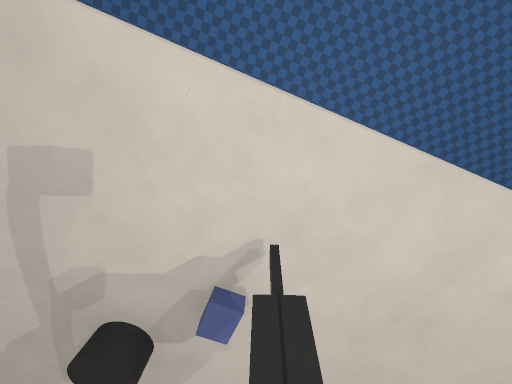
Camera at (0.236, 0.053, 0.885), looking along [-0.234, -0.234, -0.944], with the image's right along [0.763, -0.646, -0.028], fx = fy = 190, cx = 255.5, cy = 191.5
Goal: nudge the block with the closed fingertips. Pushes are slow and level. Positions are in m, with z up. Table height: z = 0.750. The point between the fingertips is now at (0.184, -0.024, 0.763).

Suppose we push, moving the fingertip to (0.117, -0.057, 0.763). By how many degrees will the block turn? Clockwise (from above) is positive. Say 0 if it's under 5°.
27

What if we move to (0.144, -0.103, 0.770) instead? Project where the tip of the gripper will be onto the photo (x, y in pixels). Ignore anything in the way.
(294, 339)

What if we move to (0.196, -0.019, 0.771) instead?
(282, 246)

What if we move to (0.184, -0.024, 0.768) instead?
(274, 256)
